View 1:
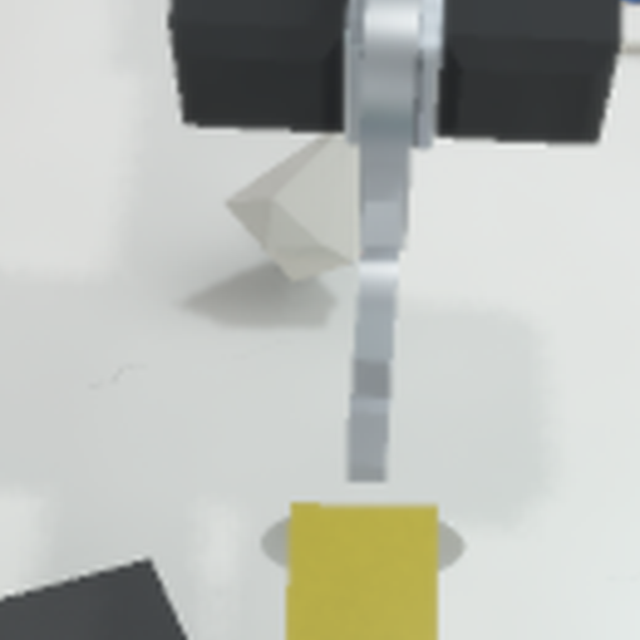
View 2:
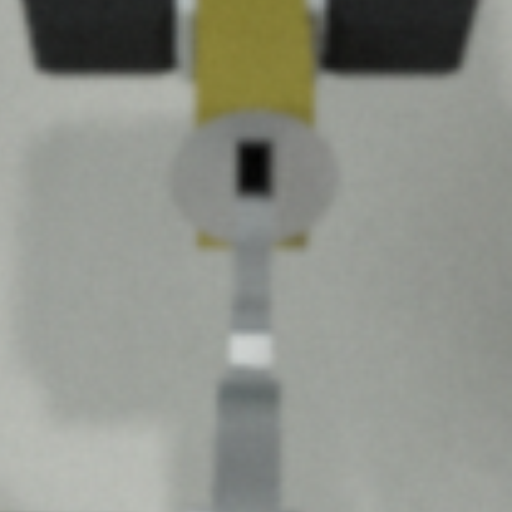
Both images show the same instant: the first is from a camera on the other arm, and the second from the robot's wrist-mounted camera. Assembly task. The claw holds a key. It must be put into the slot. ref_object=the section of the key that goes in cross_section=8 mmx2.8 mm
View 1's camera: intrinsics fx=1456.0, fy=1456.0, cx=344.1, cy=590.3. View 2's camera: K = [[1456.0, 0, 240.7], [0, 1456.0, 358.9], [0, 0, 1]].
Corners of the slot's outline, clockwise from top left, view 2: (236, 140), (273, 139), (271, 219), (235, 219)
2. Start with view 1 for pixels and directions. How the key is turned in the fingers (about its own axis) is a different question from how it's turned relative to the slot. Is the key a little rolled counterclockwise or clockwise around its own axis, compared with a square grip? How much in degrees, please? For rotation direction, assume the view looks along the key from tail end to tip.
0.0°
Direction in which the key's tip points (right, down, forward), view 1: [-0.06, 0.92, -0.39]
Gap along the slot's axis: 4.9 mm
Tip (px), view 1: (365, 474)
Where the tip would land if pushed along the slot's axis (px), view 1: (364, 539)
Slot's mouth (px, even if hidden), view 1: (362, 547)
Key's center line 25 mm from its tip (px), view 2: (247, 457)
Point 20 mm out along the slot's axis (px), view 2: (260, 355)
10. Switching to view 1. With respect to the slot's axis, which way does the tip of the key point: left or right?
Left
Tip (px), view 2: (254, 205)
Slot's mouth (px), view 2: (254, 180)
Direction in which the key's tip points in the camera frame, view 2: [0.03, -0.75, 0.66]
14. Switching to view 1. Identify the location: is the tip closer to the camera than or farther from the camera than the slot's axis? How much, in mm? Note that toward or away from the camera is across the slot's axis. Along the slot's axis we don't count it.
Closer, 1.4 mm
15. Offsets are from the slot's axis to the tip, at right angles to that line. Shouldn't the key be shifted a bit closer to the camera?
No
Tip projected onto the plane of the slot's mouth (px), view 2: (253, 167)
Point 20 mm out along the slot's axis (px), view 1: (368, 295)
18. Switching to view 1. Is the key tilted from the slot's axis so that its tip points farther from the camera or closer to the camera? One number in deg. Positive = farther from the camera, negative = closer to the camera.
-2.9
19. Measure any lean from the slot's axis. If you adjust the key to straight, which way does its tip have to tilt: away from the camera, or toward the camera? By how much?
Away from the camera, 2.9 degrees
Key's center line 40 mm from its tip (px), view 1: (395, 30)
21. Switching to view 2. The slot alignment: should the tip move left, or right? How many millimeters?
0.0 mm
